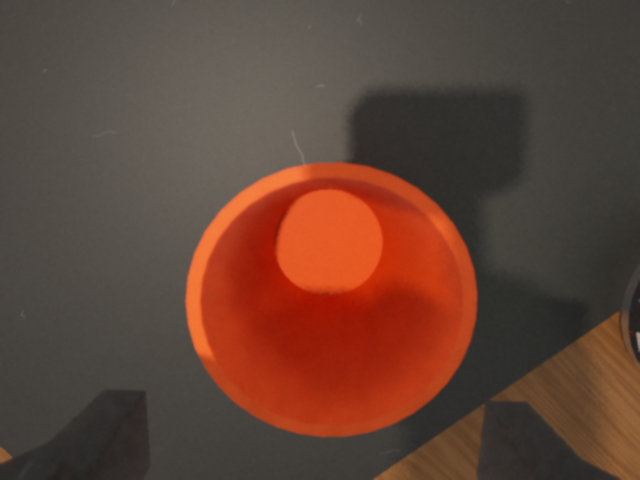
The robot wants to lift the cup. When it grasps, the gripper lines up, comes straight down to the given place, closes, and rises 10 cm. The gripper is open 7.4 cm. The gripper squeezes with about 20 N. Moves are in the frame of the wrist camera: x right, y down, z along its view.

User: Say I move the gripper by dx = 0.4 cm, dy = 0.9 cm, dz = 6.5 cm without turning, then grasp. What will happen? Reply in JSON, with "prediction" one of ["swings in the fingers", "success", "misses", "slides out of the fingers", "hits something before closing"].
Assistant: {"prediction": "slides out of the fingers"}

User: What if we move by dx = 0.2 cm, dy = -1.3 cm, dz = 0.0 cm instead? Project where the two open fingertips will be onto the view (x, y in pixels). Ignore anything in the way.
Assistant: [157, 370] and [490, 380]

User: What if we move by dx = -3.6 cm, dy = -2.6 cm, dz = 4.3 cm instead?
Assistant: [87, 291] and [320, 298]

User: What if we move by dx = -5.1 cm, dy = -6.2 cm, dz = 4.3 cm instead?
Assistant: [39, 178] and [272, 184]

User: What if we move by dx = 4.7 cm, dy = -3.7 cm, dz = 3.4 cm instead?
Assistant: [348, 259] and [595, 266]

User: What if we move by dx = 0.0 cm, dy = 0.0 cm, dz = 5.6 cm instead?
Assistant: [209, 362] and [423, 368]

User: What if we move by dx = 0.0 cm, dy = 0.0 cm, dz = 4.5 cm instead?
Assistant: [201, 371] and [430, 378]
